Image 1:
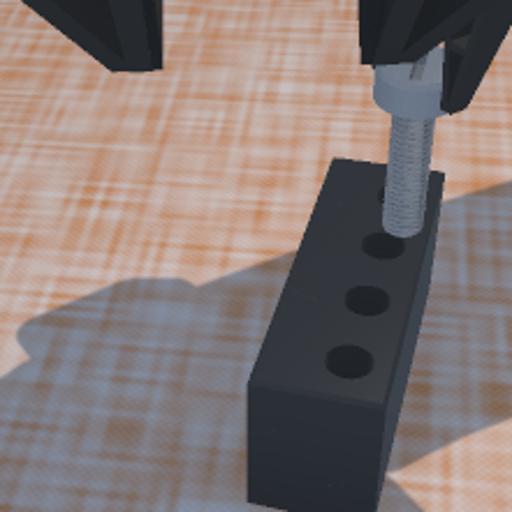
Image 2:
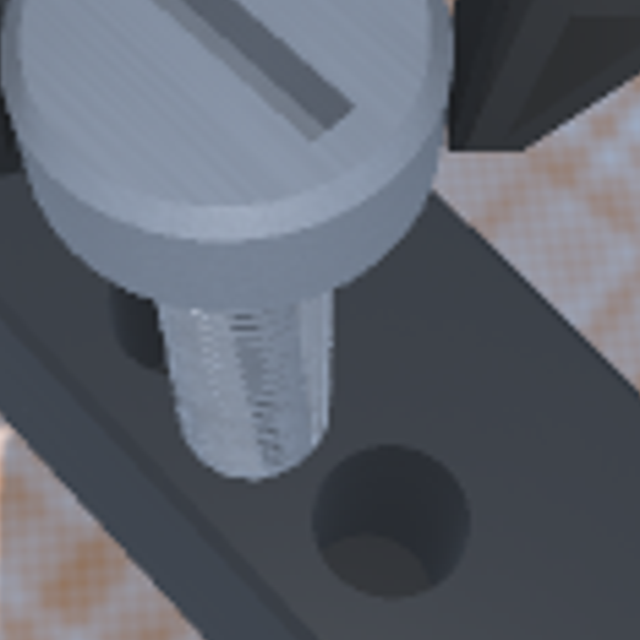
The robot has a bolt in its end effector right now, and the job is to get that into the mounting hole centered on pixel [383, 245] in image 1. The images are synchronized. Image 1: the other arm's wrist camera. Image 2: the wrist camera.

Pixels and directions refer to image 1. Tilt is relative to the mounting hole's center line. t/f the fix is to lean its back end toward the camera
false
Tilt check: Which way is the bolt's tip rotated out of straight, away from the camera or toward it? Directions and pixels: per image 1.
The tip is rotated 2° away from the camera.
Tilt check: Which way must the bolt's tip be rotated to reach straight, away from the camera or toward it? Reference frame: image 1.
The tip must be rotated 2° toward the camera.
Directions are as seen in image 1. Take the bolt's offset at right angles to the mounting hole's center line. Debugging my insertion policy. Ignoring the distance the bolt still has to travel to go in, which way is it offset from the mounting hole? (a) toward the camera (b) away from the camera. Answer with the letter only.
a
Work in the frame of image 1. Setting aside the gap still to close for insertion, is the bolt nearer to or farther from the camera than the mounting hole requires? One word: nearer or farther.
nearer
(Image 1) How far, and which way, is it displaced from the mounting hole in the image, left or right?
4.1 mm right
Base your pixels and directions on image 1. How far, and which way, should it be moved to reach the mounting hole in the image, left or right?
4.1 mm left
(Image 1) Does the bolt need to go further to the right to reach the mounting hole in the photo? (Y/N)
N
